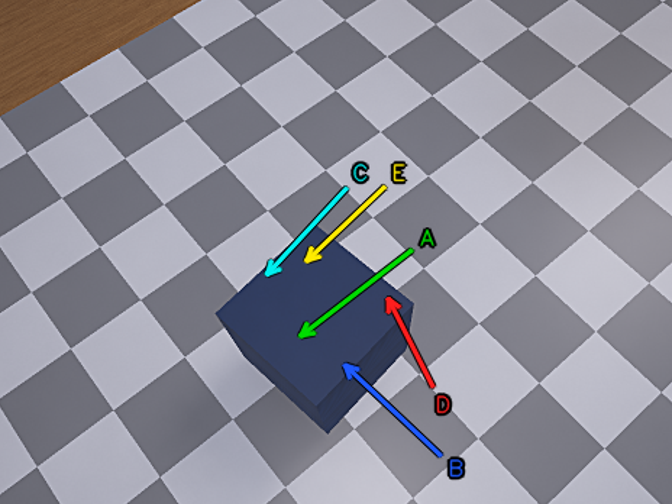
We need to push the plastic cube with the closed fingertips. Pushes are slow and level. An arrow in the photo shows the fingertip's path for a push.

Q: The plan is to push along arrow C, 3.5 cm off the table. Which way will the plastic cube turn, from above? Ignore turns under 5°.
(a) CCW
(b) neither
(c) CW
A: a
